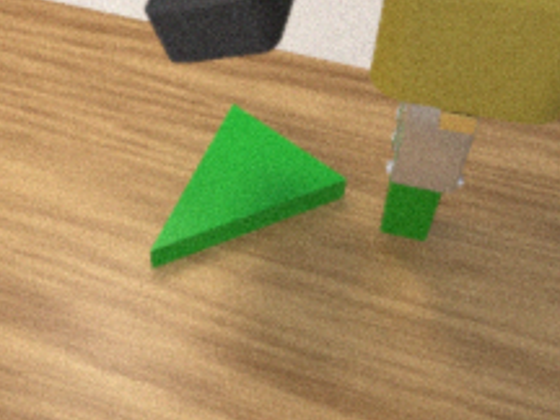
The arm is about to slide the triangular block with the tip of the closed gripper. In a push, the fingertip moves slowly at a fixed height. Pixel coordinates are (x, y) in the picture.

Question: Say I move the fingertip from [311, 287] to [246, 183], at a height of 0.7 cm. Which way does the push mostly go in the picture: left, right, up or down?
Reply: up

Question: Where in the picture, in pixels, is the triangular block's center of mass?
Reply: [244, 183]

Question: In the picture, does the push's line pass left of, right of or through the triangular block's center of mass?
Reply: Through it

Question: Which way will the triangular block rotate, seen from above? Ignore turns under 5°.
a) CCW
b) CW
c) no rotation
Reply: c
